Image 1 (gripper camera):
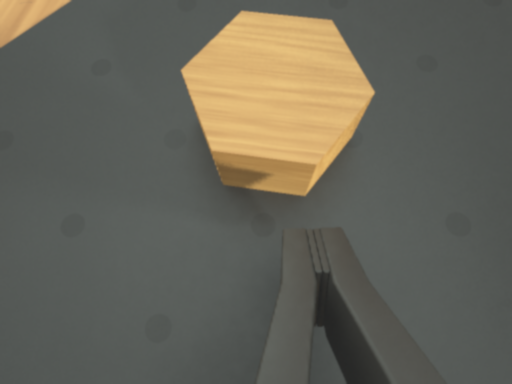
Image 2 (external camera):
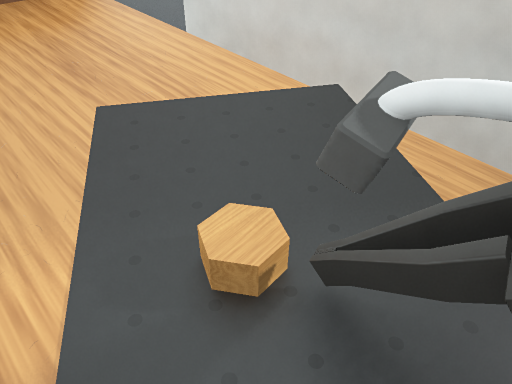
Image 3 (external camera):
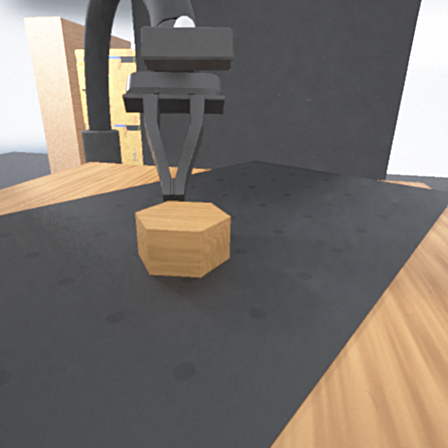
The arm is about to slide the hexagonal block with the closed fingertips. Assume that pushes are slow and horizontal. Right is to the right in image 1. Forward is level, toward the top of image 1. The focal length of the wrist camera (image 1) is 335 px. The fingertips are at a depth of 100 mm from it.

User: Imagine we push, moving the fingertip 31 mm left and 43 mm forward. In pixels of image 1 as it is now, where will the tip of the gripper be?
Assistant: (212, 128)

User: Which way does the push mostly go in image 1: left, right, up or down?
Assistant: up

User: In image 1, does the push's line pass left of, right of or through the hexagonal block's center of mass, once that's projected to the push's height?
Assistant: Left of it

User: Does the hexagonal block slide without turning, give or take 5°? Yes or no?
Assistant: No
